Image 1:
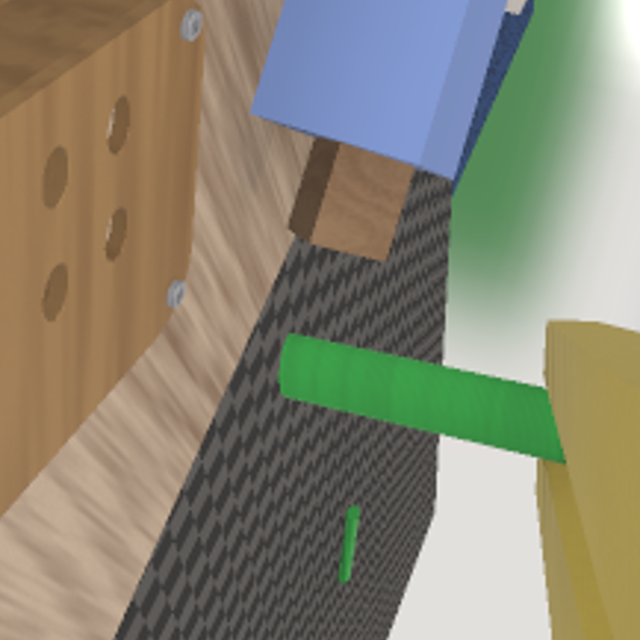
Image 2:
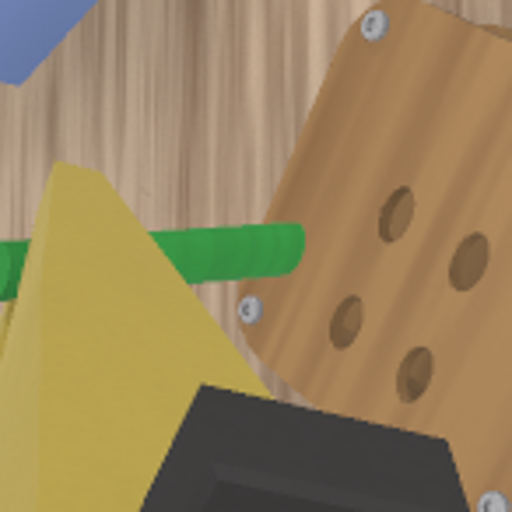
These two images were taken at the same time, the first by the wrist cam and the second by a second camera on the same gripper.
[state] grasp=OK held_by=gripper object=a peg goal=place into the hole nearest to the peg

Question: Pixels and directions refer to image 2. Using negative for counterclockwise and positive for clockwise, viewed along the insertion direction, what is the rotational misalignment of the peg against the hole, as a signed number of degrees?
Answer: +17.0°
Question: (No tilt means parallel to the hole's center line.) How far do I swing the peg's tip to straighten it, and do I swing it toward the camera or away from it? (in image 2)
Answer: 3.3°, away from the camera
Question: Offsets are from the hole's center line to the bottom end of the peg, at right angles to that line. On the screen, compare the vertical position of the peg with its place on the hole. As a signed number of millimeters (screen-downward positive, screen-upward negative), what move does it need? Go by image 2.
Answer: -1.6 mm
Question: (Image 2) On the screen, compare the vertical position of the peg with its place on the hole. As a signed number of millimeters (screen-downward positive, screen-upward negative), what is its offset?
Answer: +1.6 mm
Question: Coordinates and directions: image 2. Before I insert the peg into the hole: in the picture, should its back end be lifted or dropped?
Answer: Lifted
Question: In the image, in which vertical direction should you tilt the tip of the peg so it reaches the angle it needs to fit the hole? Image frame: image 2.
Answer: Down
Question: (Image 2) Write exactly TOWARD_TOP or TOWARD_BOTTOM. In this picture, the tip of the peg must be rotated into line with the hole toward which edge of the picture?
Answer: TOWARD_BOTTOM
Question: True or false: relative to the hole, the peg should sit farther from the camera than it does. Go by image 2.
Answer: False
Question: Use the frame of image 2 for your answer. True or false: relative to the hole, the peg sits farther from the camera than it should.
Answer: True
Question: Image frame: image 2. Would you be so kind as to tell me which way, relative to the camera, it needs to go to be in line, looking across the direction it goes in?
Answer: Toward the camera
